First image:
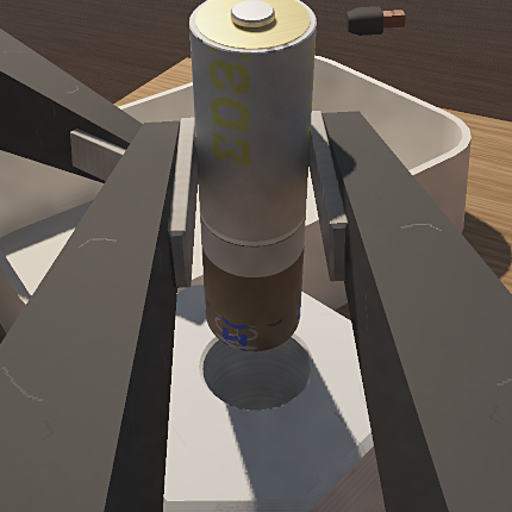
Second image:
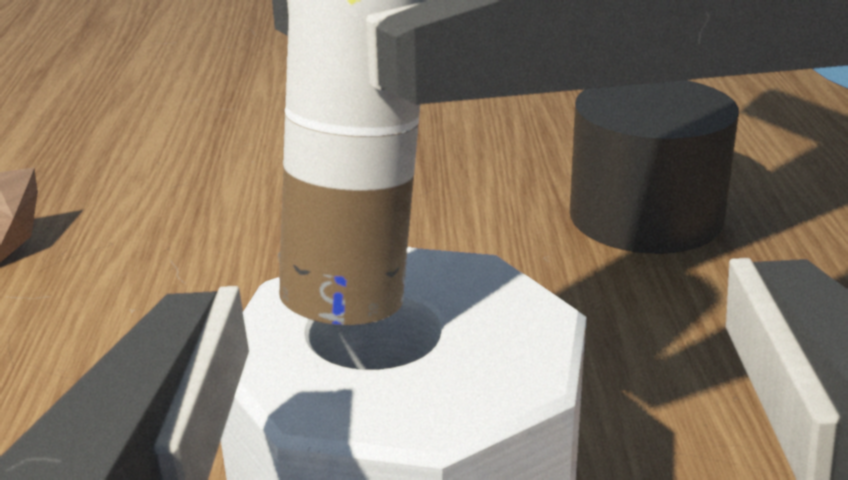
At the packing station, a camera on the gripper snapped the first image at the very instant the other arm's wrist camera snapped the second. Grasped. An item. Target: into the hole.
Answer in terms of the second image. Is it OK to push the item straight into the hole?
No. Swing the item's rear end 7° left and 7° towards the camera, pivoting on its tip. Shift the item 4.8 mm right and 2.9 mm away from the camera. Then push it straight in.
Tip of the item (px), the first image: (252, 312)
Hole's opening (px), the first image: (256, 363)
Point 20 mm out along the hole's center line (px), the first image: (250, 280)
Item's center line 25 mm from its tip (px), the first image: (252, 218)
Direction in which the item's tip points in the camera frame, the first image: [0.03, 0.82, 0.57]
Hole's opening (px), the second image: (375, 327)
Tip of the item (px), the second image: (341, 298)
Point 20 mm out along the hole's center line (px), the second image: (368, 212)
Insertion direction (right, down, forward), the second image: [0.02, 0.87, 0.49]
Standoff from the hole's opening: 7.6 mm
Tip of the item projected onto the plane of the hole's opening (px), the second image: (344, 340)
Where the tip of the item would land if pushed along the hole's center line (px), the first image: (254, 342)
